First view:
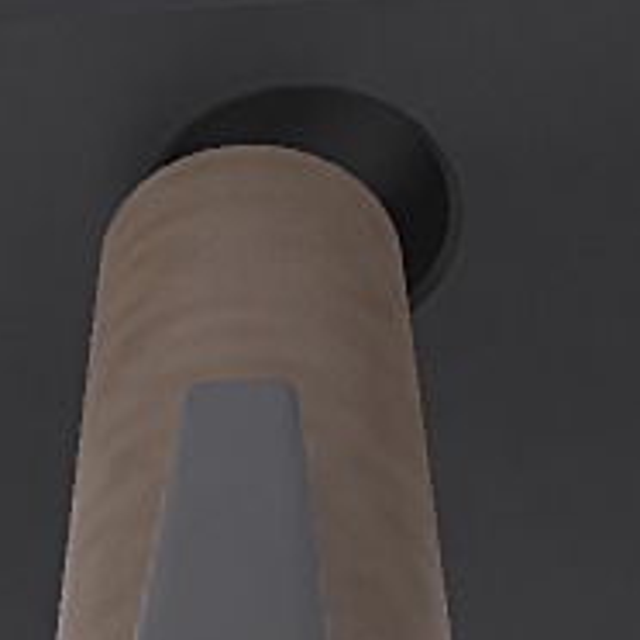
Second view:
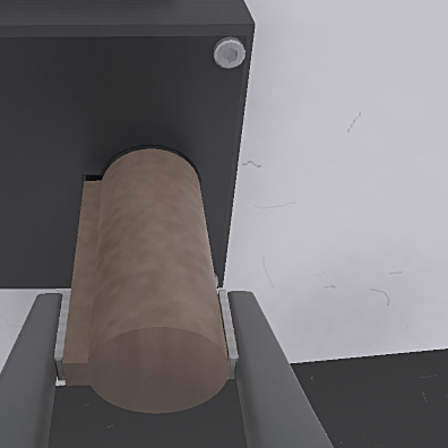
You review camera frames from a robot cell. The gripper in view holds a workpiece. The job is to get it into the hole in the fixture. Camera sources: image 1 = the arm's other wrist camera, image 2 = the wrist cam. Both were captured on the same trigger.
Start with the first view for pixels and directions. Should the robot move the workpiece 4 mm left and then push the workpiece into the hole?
Not yet. That move goes the wrong way. Shift the workpiece 4 mm right. Then guide it straight in.
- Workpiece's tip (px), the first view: [251, 272]
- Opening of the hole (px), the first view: [301, 224]
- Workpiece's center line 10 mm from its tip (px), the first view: [251, 353]
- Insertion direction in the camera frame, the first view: [0.01, -0.57, 0.82]
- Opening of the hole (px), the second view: [149, 188]
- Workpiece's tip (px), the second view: [150, 190]
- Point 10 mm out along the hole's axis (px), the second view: [150, 213]
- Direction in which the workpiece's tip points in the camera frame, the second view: [0.00, -0.58, 0.82]
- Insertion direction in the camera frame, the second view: [0.00, -0.58, 0.82]
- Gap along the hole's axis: 6 mm
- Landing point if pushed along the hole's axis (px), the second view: [149, 175]
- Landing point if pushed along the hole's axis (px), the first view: [250, 227]
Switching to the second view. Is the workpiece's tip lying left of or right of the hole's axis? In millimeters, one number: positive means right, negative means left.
0
